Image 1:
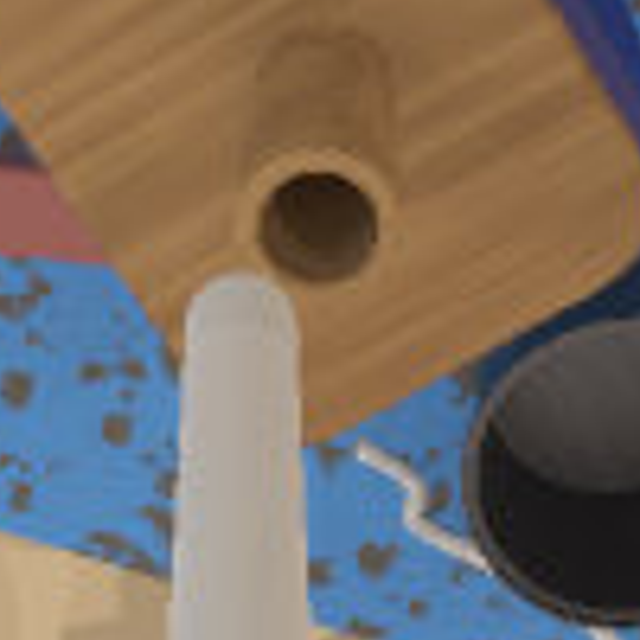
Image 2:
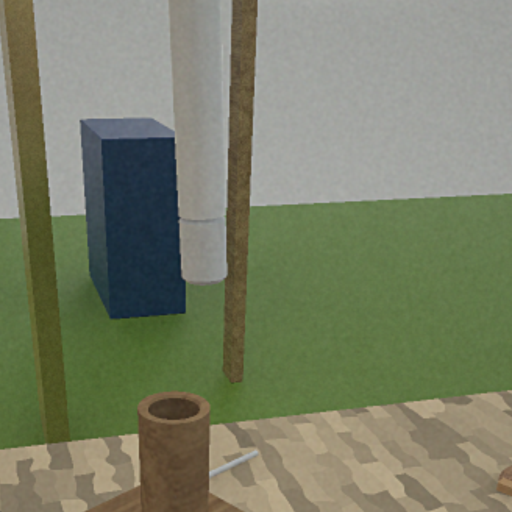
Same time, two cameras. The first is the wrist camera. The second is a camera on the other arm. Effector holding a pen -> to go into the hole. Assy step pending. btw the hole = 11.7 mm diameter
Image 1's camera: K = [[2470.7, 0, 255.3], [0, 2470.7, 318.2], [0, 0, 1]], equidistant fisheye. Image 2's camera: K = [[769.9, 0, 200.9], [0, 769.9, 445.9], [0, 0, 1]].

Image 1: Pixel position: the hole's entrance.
(318, 230)
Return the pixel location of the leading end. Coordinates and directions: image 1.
(241, 318)
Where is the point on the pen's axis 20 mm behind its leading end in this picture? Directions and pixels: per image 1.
(240, 421)
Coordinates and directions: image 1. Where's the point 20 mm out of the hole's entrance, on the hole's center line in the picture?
(315, 306)
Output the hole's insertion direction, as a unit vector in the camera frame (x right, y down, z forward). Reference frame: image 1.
[0.04, -0.37, 0.93]
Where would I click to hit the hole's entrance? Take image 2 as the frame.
(173, 406)
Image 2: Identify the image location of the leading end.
(204, 280)
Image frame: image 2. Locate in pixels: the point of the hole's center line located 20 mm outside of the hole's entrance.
(173, 323)
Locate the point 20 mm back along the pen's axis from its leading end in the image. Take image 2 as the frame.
(200, 178)
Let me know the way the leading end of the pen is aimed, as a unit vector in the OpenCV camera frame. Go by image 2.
[0.04, 0.88, 0.48]
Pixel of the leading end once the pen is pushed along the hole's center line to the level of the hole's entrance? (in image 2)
(203, 409)
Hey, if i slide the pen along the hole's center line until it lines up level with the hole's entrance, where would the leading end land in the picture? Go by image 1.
(254, 203)
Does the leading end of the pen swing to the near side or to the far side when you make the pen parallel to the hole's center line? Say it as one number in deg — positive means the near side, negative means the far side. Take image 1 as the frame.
-1
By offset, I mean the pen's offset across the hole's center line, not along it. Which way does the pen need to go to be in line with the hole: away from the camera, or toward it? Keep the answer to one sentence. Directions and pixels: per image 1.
It needs to go away from the camera.
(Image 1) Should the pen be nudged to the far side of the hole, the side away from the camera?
Yes
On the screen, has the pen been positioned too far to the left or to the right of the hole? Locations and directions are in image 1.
It has been positioned too far to the left.
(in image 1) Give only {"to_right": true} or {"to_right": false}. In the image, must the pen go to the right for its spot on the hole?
{"to_right": true}
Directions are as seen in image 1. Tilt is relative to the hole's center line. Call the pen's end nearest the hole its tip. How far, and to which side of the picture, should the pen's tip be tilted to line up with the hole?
3° to the right
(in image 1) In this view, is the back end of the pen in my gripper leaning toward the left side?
No
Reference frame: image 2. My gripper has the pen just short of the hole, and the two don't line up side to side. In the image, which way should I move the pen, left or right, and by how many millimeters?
Left, 7 mm
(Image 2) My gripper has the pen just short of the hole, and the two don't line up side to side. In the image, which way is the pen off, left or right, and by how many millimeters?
Right, 7 mm
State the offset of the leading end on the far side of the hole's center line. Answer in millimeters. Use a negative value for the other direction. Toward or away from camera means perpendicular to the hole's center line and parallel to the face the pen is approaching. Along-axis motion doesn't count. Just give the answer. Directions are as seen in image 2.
-1
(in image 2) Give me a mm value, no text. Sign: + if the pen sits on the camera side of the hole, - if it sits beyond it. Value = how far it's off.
1
